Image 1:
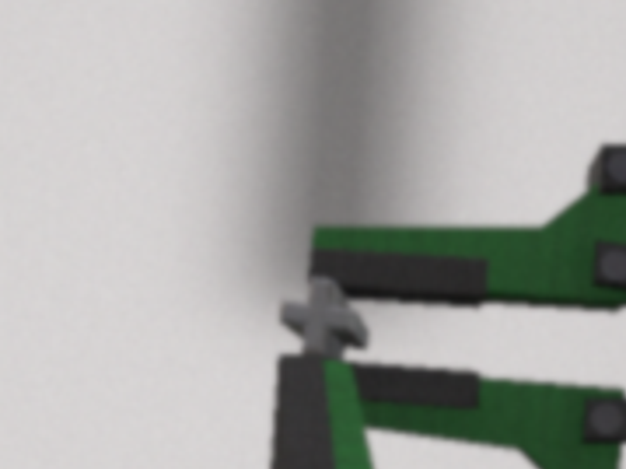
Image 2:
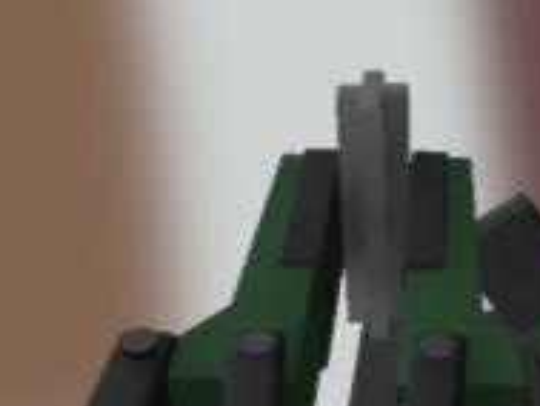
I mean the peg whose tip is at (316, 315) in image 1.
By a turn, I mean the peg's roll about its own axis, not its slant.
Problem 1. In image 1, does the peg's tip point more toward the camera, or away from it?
toward

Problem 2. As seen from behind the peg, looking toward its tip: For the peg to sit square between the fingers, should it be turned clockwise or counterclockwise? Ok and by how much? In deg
clockwise, 3 deg

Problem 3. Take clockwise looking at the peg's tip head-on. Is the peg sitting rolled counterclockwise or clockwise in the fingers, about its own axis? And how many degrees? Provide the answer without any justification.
clockwise, 3 deg

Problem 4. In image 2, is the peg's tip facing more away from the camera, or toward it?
away
